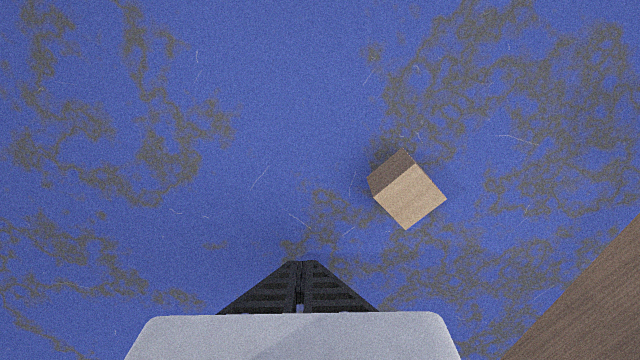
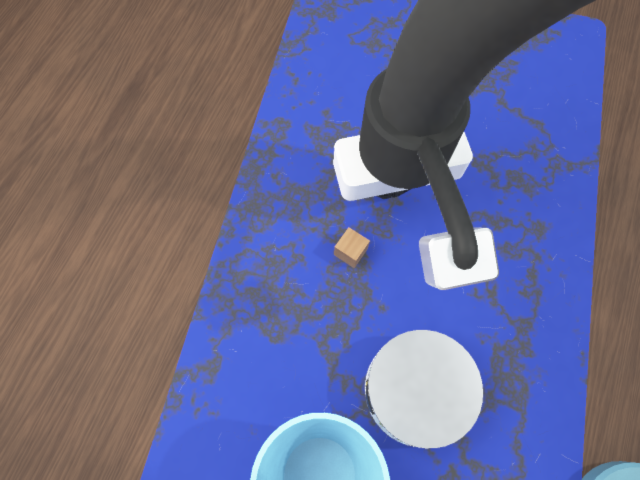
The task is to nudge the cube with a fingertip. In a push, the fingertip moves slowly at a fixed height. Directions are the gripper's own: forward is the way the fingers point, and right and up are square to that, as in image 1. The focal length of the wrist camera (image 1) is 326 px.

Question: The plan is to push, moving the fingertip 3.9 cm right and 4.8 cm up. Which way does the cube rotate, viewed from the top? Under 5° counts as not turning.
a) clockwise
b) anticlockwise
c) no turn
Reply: a

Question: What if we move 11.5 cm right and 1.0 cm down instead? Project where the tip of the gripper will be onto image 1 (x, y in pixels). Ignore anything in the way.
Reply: (529, 279)

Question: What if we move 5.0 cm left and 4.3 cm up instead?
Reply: (186, 190)

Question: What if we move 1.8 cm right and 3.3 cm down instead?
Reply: (339, 316)

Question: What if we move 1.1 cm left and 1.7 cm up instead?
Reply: (279, 237)
